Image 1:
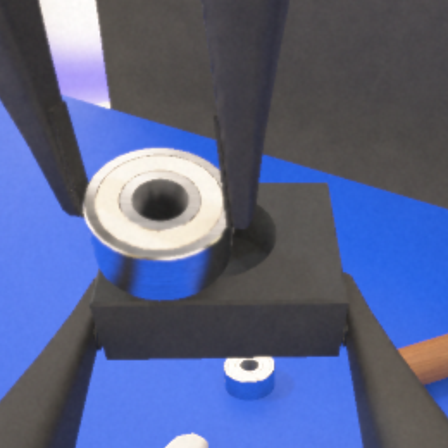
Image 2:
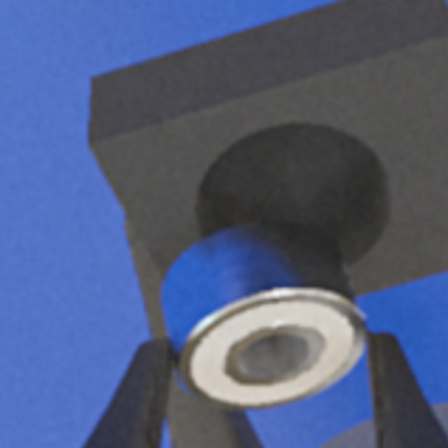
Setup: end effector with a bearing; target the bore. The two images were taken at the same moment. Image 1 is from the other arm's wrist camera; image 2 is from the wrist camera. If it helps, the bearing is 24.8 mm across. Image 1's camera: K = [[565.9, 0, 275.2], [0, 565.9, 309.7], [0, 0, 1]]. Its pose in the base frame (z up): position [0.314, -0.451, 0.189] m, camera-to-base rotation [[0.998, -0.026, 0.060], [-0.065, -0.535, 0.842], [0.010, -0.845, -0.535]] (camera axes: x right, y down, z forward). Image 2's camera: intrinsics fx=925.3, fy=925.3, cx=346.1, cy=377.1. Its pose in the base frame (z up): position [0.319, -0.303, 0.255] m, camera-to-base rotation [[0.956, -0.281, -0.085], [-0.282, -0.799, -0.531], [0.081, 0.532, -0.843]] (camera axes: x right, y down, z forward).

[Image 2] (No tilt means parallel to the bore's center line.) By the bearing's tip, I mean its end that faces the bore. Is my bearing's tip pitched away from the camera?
No.
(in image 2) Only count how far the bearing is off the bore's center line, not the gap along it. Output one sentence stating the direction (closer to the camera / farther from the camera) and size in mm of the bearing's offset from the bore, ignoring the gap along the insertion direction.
The bearing is 8.7 mm farther from the camera.
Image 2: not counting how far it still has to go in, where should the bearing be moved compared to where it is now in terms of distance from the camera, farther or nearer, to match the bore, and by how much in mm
nearer, 8.7 mm
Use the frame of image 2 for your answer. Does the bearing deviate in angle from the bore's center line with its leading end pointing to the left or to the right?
left
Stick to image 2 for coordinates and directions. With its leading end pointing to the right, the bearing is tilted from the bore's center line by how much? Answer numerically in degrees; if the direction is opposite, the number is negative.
-6
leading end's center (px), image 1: (164, 243)
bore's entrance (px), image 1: (211, 232)
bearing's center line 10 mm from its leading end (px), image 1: (160, 206)
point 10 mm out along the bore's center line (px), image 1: (208, 191)
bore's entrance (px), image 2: (295, 209)
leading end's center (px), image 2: (254, 287)
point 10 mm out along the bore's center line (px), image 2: (304, 259)
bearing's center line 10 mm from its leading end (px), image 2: (271, 346)
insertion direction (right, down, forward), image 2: [-0.15, -0.73, 0.67]
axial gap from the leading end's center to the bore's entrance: 3.9 mm
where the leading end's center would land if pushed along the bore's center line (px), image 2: (252, 268)
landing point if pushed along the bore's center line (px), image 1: (166, 258)
